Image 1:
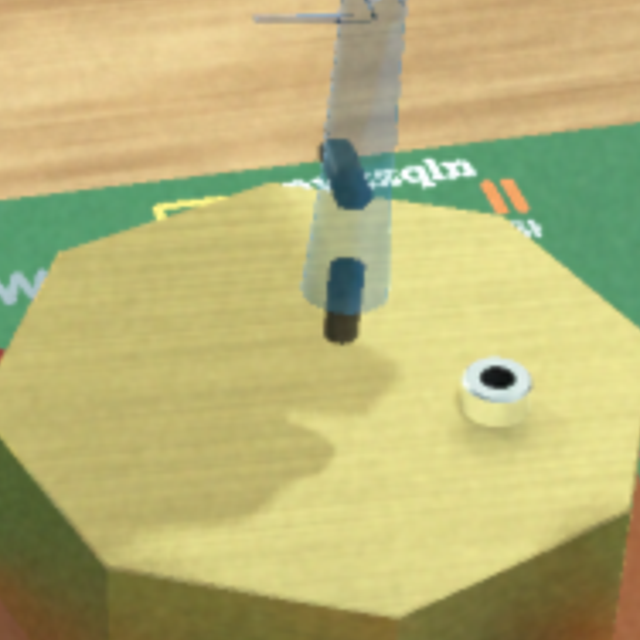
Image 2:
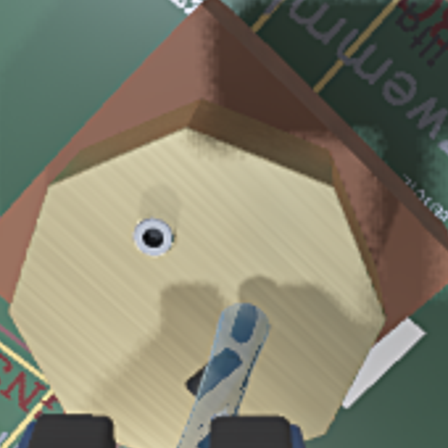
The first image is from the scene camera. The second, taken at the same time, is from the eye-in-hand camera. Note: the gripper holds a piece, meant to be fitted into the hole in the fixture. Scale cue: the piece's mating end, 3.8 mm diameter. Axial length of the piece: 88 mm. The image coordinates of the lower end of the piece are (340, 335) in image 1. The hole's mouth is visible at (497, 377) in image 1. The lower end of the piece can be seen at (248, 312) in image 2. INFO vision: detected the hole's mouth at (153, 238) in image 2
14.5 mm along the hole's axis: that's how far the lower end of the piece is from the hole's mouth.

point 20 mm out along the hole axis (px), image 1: (511, 237)
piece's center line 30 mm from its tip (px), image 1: (365, 89)
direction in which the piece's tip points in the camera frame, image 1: [-0.09, 0.86, 0.50]
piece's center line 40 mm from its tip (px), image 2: (208, 429)
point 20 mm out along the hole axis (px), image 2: (135, 277)
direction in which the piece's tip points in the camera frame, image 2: [0.16, -0.38, 0.91]
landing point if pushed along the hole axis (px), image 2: (252, 281)
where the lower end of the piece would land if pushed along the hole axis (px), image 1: (336, 437)

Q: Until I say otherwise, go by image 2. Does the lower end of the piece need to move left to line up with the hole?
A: yes

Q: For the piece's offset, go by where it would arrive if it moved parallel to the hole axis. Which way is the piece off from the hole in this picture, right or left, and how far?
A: Right, 22 mm

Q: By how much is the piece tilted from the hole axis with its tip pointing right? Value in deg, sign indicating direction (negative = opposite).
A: 5

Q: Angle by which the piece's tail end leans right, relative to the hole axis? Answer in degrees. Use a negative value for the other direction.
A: -5

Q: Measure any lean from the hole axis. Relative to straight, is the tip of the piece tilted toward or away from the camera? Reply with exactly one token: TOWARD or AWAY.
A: TOWARD

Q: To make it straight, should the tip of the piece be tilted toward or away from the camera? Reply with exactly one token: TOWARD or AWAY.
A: AWAY

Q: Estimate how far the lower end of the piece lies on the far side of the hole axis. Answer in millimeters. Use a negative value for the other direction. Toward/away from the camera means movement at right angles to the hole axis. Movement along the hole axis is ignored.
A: 3

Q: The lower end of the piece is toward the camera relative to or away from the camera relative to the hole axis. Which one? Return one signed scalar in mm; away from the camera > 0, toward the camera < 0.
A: 3

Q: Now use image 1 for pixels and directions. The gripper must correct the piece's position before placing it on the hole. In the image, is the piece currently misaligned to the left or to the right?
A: To the left

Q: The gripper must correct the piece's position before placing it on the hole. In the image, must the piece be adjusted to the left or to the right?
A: To the right

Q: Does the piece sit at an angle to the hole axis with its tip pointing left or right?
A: left

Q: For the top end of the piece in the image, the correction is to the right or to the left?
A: left
